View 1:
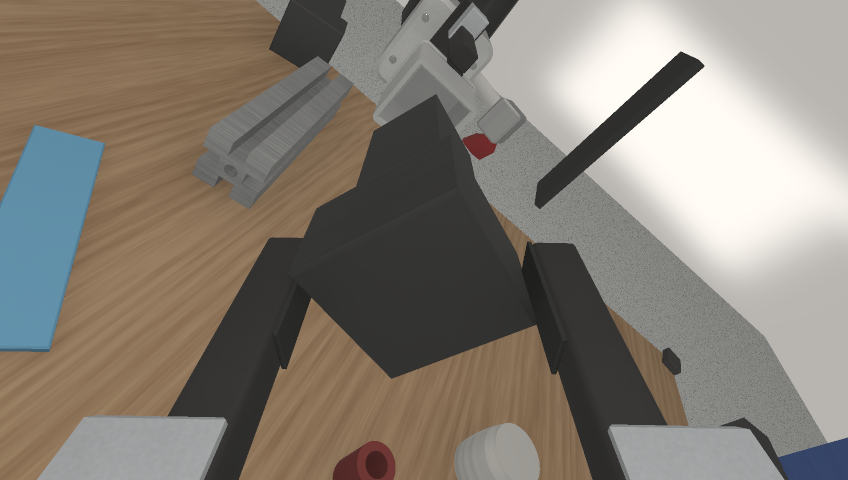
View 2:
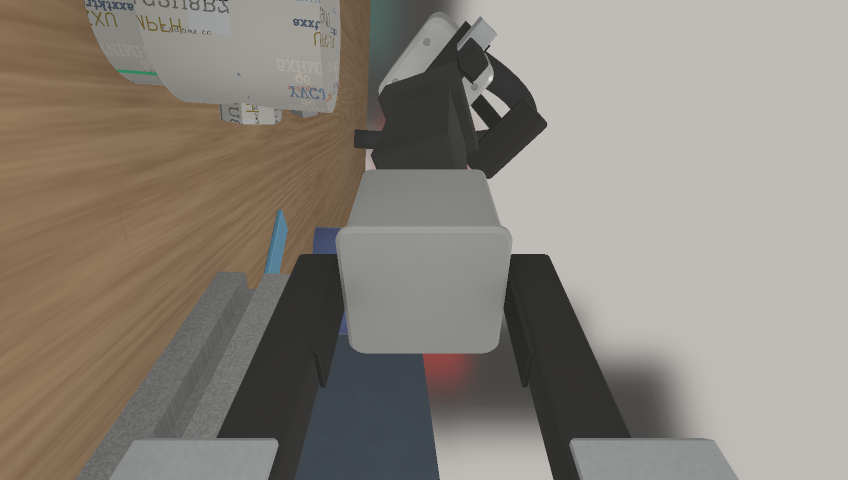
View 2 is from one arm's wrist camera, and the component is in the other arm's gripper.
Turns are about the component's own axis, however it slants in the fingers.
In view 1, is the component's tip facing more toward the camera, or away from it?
Away
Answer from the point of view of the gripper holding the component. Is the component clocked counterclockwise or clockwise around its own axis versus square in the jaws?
Counterclockwise
